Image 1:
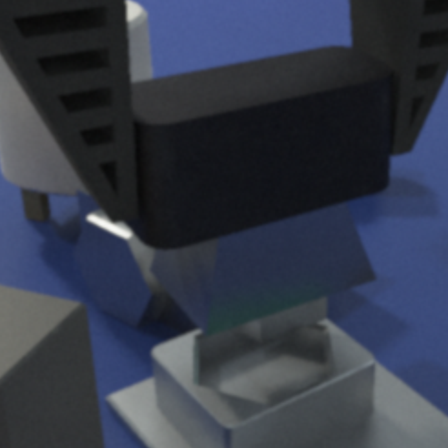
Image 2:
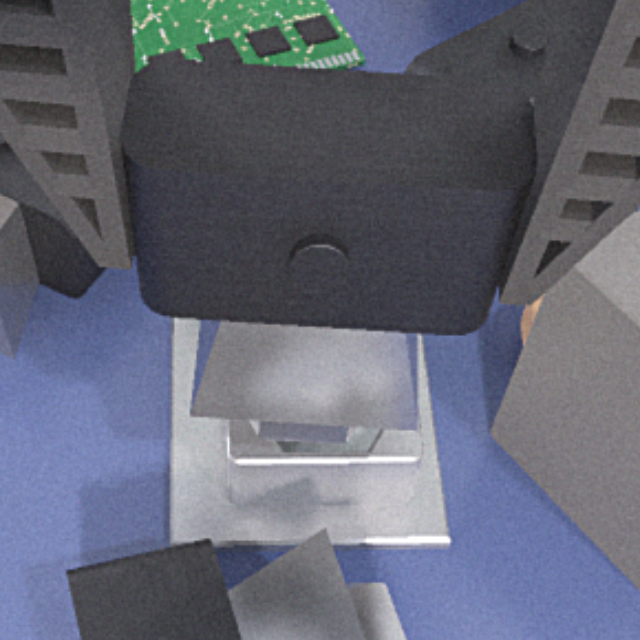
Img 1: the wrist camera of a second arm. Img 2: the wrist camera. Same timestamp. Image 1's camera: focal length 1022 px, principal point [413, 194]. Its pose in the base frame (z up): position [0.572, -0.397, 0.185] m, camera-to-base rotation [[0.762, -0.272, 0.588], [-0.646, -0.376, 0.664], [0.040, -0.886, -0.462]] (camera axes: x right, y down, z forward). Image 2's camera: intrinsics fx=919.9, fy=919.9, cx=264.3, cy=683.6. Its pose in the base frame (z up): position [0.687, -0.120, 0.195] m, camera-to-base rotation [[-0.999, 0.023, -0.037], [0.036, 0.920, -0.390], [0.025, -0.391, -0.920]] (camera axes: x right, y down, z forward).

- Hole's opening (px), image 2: [321, 391]
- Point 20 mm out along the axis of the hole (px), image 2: [331, 313]
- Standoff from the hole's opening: 9 mm
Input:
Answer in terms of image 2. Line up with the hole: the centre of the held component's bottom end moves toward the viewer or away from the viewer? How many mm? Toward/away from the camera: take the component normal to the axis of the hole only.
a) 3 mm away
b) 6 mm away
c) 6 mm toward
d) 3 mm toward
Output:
b
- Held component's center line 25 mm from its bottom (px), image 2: [315, 278]
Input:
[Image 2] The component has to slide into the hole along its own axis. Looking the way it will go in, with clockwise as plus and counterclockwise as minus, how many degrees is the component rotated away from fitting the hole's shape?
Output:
+5°
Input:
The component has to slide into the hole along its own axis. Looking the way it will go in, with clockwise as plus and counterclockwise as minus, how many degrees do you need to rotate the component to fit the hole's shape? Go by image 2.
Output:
-5°
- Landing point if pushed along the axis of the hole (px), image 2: [302, 415]
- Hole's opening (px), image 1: [263, 353]
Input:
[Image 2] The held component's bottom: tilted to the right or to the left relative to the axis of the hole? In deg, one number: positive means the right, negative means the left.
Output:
0
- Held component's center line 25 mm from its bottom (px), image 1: [260, 200]
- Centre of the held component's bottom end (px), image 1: [264, 302]
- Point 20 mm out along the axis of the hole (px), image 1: [260, 274]
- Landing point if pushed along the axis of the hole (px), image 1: [265, 334]
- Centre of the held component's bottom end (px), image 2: [304, 385]
